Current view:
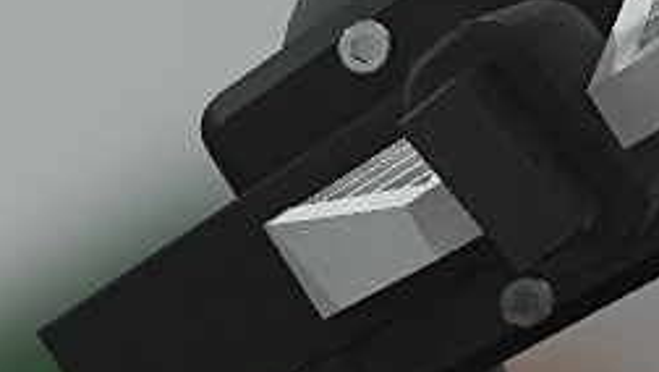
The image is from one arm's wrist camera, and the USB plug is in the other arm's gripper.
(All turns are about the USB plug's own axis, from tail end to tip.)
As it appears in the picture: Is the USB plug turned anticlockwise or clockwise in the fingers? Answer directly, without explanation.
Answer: Anticlockwise
